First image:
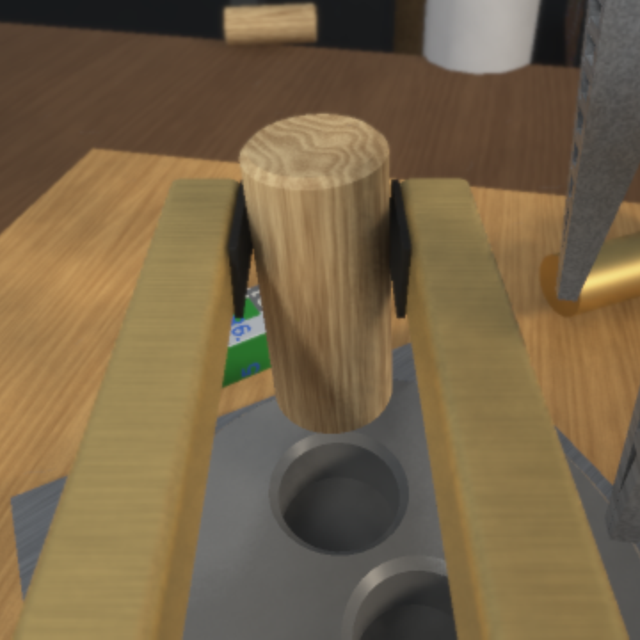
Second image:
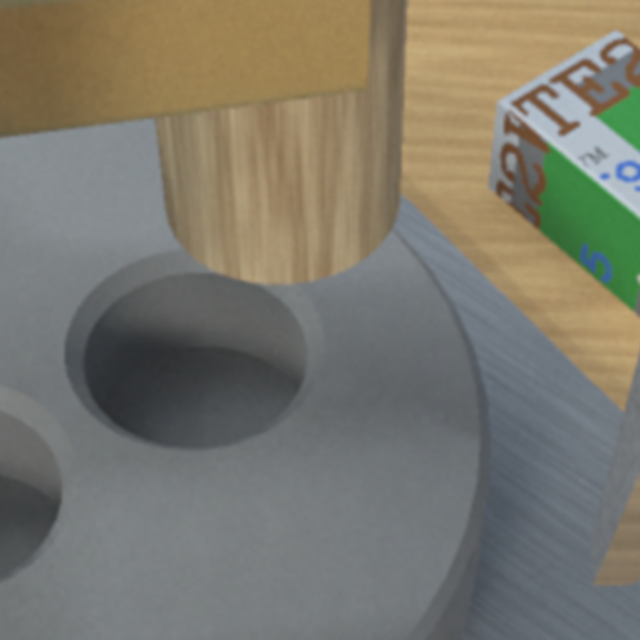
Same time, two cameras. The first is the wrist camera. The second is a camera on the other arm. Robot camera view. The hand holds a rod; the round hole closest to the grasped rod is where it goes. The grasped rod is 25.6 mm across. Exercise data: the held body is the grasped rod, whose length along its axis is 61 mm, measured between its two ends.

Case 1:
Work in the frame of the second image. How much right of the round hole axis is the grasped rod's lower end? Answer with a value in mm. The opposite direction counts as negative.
11.0

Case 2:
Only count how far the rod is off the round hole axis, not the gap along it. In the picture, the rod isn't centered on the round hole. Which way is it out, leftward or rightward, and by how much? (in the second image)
Rightward, 11.0 mm

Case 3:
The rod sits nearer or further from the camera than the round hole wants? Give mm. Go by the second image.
Further, 1.7 mm.

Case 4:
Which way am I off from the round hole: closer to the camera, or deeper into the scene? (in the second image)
Deeper into the scene.

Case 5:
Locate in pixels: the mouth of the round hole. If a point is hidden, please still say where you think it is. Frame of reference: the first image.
[338, 487]

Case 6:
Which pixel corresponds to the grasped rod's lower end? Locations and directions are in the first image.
[333, 390]

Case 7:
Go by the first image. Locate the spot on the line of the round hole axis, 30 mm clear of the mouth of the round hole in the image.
[337, 394]

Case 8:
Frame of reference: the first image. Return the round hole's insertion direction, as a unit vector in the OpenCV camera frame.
[0.02, 0.83, 0.55]

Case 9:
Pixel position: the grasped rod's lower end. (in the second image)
[282, 209]

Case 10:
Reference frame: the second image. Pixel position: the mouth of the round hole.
[194, 346]

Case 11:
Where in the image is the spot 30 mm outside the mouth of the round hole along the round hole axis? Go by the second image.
[174, 147]

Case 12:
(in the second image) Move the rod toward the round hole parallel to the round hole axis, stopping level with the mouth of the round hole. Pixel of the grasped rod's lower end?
[286, 329]

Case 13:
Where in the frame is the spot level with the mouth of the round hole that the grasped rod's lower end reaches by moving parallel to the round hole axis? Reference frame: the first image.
[334, 445]
